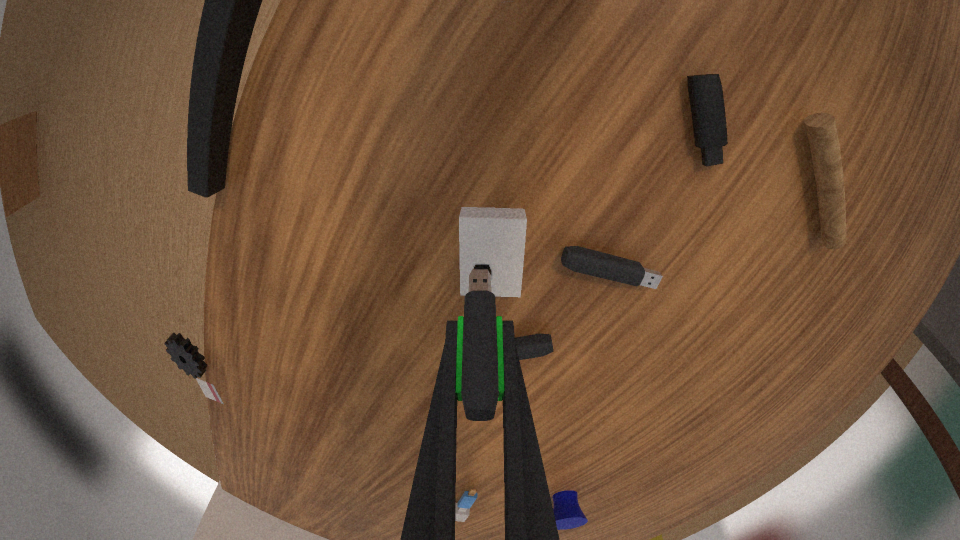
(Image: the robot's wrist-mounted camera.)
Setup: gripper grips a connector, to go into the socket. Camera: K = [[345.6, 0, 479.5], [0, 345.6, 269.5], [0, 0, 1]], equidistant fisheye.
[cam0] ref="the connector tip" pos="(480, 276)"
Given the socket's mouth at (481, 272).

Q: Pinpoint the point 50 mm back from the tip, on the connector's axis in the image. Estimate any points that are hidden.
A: (480, 404)
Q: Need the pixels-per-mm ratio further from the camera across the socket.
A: 1.9
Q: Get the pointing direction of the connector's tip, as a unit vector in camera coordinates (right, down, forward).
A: [0.00, -0.71, 0.70]
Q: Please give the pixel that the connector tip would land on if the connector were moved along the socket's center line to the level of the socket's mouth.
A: (482, 245)
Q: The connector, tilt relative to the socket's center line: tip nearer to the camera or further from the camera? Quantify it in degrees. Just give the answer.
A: Nearer, 15°
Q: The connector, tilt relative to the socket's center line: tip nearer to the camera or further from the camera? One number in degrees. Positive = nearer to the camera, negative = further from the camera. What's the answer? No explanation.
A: 15
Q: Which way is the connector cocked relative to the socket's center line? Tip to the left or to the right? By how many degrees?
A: Left, 3°
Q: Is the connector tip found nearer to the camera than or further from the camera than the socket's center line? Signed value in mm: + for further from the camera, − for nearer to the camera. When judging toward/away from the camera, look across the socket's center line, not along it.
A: -13
